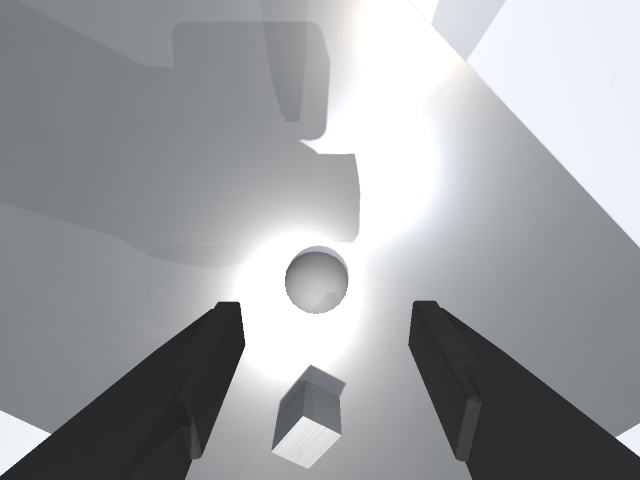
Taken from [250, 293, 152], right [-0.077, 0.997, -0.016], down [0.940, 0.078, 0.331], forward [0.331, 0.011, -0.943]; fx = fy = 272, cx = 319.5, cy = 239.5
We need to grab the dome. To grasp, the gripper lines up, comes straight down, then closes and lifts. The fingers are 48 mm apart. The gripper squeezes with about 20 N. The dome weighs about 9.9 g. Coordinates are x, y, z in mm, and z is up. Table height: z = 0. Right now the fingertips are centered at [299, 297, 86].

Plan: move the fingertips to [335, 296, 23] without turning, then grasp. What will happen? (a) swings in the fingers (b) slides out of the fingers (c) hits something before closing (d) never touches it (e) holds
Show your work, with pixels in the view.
Open fingertips: [273, 307] and [360, 307]
Their height above the table: 23 mm
Way in: clear.
Between the pads: nothing. They close 3 mm short of it.
Answer: d
